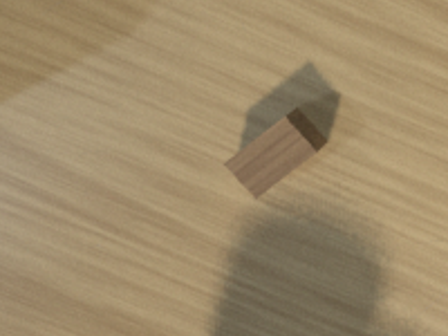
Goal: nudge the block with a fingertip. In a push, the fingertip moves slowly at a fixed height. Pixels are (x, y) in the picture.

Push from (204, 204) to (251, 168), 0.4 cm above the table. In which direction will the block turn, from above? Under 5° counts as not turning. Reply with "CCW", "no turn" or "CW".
no turn

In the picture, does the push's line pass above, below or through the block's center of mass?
Through it

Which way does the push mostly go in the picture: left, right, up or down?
right
